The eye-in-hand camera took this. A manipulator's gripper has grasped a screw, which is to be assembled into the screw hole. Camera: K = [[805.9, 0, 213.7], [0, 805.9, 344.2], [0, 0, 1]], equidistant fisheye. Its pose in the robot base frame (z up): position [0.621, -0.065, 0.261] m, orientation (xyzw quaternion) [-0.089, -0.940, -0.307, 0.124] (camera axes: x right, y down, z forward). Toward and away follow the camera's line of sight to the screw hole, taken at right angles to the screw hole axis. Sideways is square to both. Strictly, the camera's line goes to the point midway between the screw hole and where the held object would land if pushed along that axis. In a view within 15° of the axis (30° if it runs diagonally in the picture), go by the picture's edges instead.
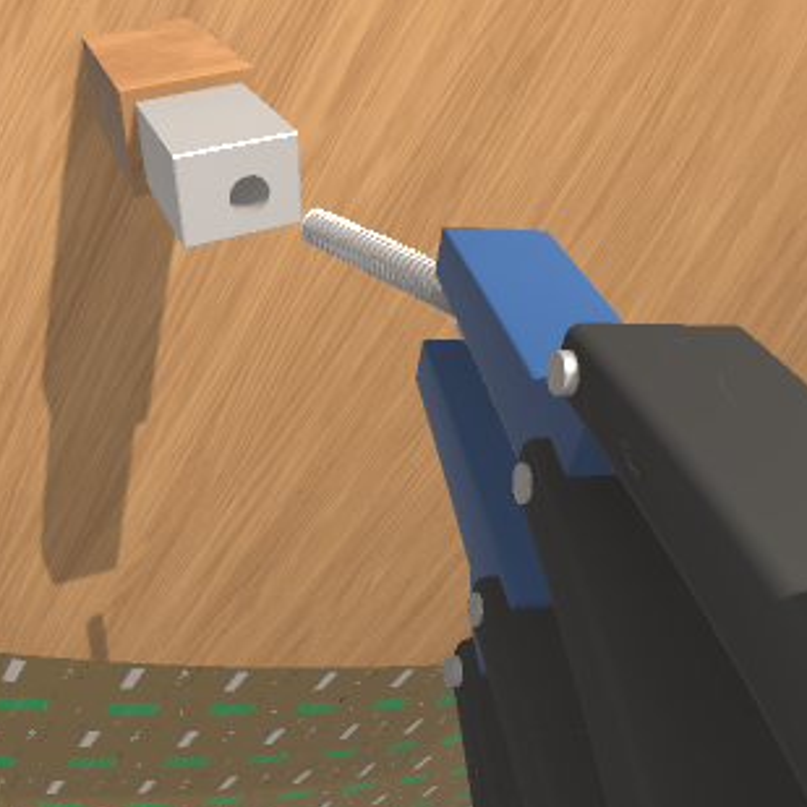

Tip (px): [313, 225]
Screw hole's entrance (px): [249, 195]
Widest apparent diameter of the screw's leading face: 37 px
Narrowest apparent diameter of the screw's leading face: 25 px
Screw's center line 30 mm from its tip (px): [422, 277]
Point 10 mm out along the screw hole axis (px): [265, 213]
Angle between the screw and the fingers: 36.2 degrees
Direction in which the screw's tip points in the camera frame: [-0.59, -0.42, 0.69]
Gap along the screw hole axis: 18.7 mm
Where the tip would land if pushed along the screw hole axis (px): [281, 189]
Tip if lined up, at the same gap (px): [279, 231]
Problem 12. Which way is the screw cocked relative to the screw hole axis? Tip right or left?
Left
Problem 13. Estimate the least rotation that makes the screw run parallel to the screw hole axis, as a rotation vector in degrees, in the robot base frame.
[-2, 20, 0]
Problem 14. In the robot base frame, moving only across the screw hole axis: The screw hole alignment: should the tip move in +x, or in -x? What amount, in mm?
+x, 7.5 mm
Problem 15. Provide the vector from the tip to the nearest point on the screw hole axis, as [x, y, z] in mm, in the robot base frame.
[7.5, -0.2, 0.0]
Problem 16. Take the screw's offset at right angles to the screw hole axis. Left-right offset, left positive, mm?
-6.2 mm
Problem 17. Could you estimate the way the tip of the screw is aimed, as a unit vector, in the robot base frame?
[0.34, 0.03, -0.94]
